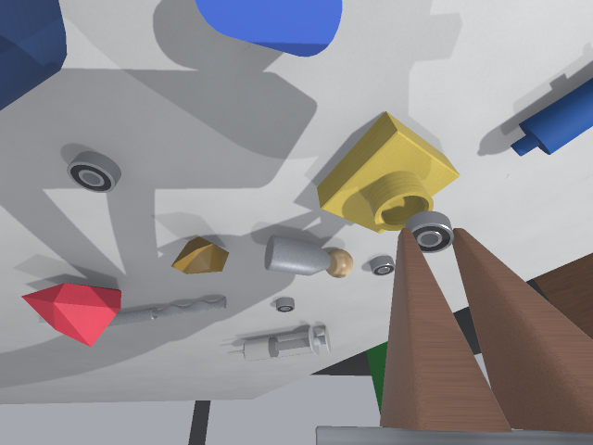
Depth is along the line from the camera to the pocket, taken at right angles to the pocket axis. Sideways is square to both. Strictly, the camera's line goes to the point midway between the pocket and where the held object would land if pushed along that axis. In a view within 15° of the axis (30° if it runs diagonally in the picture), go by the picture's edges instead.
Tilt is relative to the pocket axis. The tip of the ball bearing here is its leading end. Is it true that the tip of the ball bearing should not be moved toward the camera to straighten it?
No
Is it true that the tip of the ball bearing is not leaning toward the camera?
Yes
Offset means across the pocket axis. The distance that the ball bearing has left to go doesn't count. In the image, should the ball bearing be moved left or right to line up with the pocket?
Left
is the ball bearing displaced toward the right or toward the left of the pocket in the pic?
toward the right
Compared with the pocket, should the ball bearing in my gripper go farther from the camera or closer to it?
It should go closer to the camera.
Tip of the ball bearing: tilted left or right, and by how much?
Right by 12°
